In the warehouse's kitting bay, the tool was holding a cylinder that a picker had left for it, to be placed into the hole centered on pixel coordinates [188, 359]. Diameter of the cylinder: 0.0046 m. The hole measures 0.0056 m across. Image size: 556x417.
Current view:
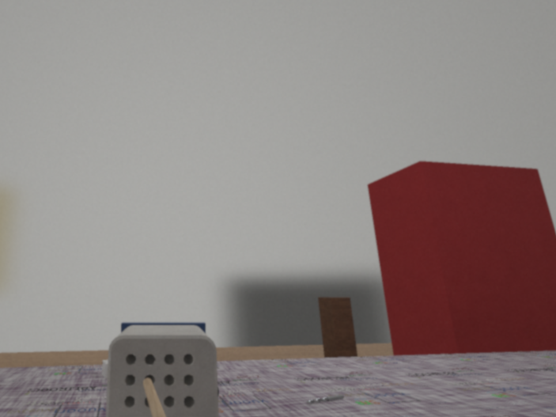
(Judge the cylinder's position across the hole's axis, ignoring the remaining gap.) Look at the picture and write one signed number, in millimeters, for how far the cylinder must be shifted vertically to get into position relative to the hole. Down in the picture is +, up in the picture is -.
-9 mm
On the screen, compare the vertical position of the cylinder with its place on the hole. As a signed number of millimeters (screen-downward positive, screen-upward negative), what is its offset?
+9 mm
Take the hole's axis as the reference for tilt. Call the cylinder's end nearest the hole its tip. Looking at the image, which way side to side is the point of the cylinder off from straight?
Left
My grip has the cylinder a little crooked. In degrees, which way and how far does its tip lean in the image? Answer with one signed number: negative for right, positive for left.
9°
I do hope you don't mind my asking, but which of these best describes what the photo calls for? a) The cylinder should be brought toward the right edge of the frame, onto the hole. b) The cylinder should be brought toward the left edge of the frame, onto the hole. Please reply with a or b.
a
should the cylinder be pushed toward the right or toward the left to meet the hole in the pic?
toward the right
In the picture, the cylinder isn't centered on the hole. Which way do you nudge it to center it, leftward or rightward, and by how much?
Rightward, 22 mm
